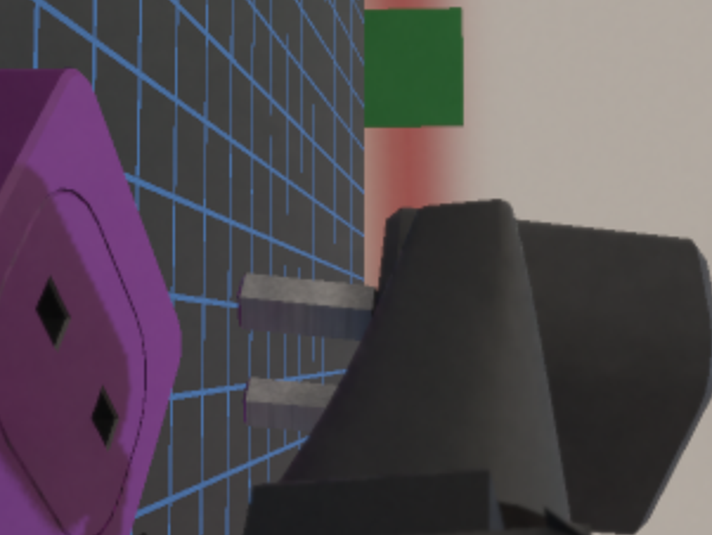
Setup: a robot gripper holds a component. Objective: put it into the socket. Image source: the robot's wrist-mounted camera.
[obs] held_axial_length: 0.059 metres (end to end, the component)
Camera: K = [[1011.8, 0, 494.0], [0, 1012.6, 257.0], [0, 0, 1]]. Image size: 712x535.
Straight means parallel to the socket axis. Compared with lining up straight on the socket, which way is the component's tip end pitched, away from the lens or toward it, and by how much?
Toward the lens, 8°
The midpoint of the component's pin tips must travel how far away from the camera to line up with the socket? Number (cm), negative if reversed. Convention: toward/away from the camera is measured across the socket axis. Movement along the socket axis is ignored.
-0.20
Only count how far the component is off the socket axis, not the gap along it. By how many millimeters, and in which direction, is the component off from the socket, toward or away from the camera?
2.0 mm away from the camera
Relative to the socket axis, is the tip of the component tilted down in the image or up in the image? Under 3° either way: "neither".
up
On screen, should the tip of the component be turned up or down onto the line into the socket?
down
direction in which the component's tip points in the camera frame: [-0.99, -0.11, -0.10]
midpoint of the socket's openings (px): (81, 369)
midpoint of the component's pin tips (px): (242, 354)
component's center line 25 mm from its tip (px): (427, 371)
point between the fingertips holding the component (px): (494, 355)
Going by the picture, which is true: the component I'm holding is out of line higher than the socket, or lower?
higher
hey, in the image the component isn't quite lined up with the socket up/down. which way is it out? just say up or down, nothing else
up
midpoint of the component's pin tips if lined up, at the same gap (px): (238, 367)
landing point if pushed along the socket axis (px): (87, 356)
